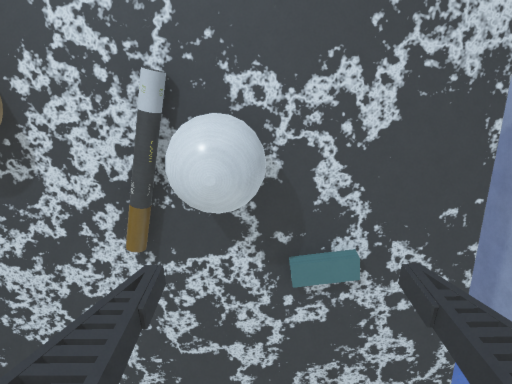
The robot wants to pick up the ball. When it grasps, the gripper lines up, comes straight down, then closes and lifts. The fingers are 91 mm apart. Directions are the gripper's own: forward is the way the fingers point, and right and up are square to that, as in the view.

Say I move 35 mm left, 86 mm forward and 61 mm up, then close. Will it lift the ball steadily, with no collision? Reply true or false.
false

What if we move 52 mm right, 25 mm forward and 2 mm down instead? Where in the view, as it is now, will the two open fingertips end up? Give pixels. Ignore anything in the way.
(290, 245) and (486, 244)

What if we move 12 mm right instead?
(197, 274) and (431, 273)

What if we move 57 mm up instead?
(144, 127) and (429, 126)

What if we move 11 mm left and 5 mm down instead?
(139, 285) and (370, 284)

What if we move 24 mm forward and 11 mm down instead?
(181, 262) and (373, 261)

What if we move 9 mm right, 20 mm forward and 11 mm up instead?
(195, 225) and (404, 224)

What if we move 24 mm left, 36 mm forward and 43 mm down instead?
(148, 298) and (313, 297)

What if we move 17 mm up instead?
(159, 235) and (407, 234)
